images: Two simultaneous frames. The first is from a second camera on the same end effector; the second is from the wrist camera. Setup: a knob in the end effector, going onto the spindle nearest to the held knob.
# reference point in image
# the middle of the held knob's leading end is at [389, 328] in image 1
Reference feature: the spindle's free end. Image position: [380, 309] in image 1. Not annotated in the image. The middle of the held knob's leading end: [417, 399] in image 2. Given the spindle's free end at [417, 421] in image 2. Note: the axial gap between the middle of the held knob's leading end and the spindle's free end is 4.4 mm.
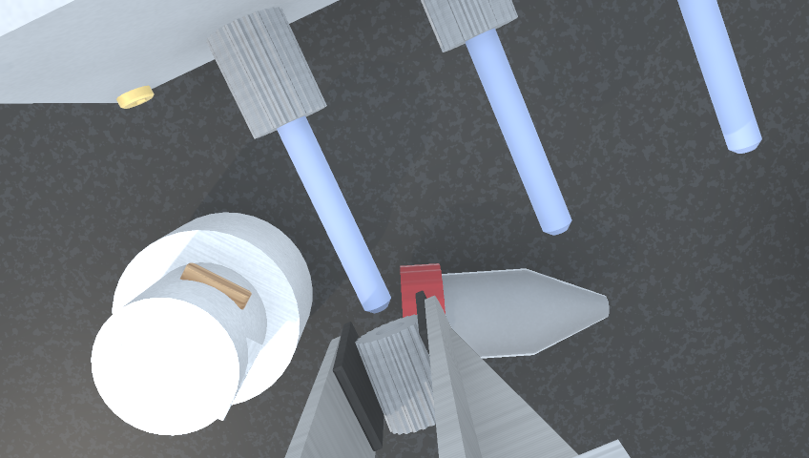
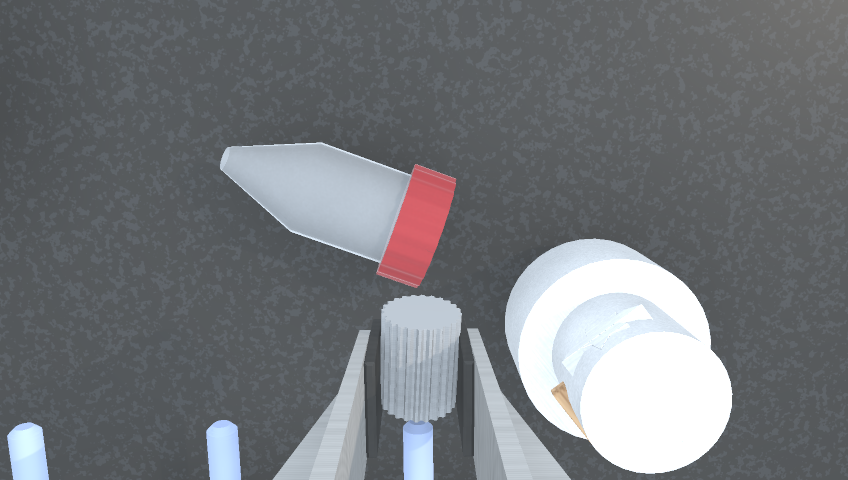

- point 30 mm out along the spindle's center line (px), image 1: [442, 438]
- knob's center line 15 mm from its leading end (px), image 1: [417, 399]
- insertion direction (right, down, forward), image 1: [-0.41, -0.89, -0.19]
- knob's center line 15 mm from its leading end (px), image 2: [420, 328]
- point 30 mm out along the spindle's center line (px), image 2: [416, 267]
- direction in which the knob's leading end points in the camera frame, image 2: [-0.04, 0.94, 0.34]
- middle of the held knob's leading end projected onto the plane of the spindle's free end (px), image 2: [417, 421]
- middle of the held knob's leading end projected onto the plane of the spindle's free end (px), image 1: [380, 308]

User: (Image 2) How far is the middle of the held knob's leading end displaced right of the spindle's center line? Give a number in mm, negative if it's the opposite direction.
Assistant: 0.0

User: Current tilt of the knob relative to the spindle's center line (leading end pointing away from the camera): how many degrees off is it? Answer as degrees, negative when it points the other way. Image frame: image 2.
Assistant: +9

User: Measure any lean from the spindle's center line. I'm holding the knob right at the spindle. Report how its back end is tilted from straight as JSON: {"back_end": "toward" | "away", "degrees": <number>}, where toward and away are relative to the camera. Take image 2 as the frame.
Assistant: {"back_end": "toward", "degrees": 9}
